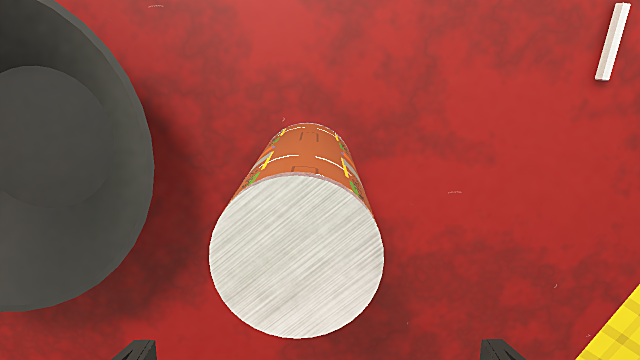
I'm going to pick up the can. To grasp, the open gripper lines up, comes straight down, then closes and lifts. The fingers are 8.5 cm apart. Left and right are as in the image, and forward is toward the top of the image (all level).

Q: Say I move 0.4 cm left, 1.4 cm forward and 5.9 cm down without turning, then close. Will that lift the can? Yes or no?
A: Yes

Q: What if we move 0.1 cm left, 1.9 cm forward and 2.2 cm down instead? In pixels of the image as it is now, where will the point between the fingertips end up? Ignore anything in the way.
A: (314, 252)

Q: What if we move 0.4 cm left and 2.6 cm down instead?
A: (304, 304)

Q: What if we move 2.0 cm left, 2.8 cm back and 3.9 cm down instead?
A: (263, 356)
